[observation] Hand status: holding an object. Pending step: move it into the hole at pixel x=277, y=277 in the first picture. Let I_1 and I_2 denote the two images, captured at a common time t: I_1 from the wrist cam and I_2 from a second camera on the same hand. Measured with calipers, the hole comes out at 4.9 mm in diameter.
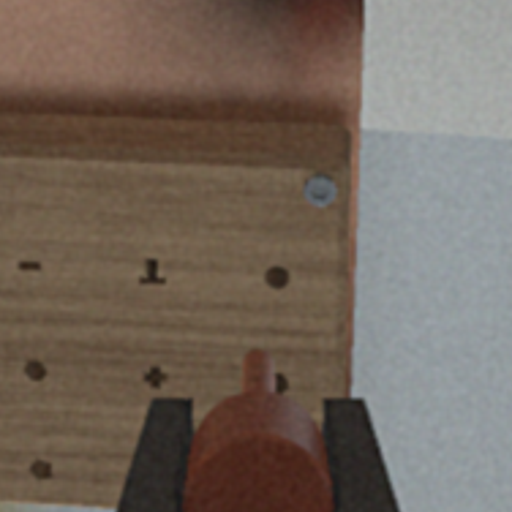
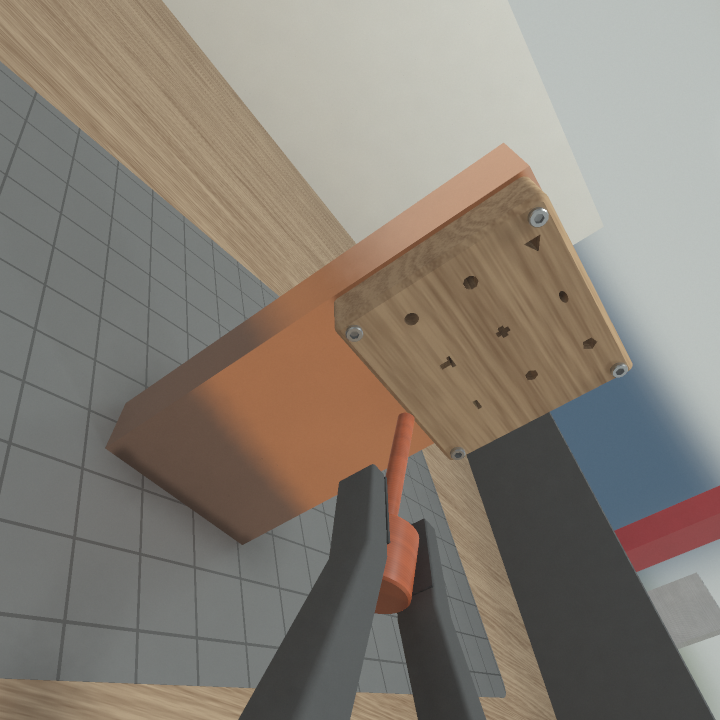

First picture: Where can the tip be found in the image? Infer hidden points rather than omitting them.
(258, 363)
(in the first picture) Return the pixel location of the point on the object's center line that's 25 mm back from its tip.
(258, 422)
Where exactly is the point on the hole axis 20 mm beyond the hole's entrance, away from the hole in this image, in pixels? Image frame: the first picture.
(268, 332)
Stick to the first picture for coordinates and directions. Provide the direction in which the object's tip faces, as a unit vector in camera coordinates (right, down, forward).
[0.00, -0.05, 1.00]
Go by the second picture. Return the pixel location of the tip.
(406, 417)
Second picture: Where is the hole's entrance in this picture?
(411, 319)
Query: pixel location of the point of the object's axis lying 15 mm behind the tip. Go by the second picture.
(398, 459)
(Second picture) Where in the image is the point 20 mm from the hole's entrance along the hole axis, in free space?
(420, 352)
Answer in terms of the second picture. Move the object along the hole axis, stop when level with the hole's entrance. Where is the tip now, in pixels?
(389, 331)
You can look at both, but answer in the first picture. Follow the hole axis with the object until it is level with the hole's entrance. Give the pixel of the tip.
(279, 235)
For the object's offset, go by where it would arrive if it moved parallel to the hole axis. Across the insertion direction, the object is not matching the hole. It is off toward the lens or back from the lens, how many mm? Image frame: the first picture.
Toward the lens, 8.5 mm.
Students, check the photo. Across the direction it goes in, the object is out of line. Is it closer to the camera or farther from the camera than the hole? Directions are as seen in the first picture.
Closer
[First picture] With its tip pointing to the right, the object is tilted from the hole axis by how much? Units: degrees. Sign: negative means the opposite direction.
-2.9
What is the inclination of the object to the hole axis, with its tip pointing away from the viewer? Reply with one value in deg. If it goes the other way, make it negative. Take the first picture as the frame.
+15.2
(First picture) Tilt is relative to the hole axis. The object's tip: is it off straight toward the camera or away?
Away, by 15.2°.
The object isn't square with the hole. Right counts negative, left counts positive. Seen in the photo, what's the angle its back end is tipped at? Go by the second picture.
15.5°
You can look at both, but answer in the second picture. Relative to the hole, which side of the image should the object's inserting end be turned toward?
Left
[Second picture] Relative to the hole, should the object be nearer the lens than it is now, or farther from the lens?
Nearer
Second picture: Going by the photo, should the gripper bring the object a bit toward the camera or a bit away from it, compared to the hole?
A bit toward the camera, 2.9 mm.
